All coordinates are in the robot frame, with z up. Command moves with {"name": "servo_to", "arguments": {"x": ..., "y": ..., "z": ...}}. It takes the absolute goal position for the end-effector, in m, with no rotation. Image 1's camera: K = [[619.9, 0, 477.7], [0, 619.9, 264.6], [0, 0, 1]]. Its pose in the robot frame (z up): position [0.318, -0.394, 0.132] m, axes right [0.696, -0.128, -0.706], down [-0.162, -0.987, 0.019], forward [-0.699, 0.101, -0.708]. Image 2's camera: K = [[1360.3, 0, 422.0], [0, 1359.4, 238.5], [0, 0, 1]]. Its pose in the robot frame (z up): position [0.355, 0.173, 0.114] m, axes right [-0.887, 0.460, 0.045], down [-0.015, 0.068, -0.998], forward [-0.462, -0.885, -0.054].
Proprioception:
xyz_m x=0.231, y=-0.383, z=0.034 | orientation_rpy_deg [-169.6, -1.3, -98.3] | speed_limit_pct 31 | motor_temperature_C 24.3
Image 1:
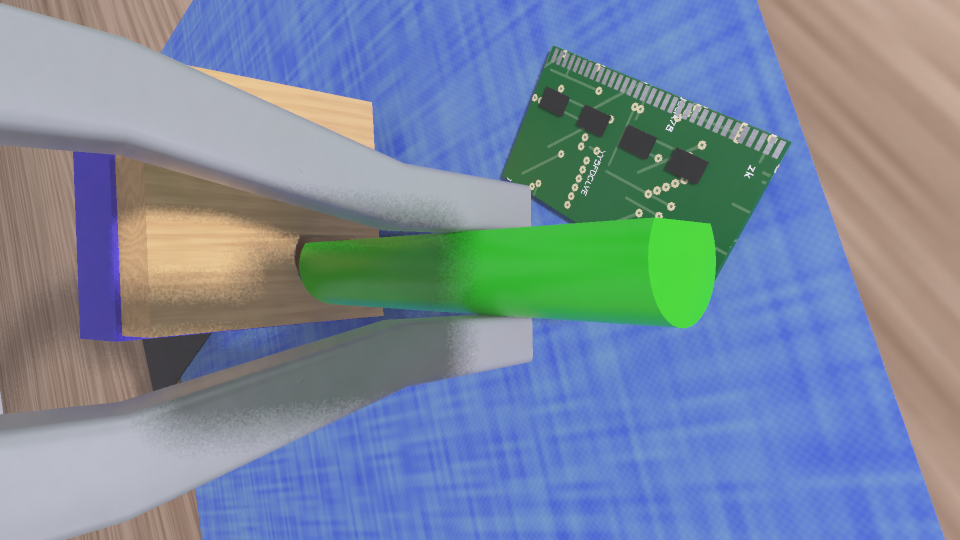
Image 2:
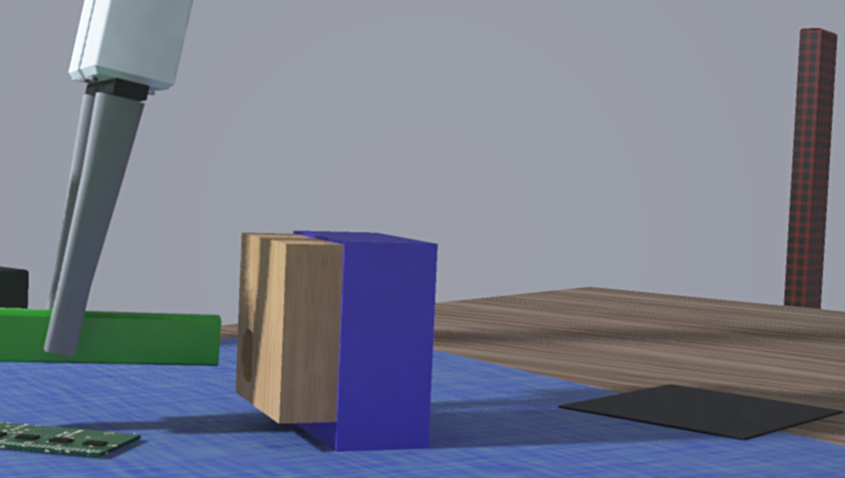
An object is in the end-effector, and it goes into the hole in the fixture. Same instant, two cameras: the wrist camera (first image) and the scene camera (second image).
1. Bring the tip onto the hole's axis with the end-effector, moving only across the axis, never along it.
{"name": "servo_to", "arguments": {"x": 0.231, "y": -0.380, "z": 0.028}}
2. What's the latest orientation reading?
[-169.6, -1.3, -98.3]
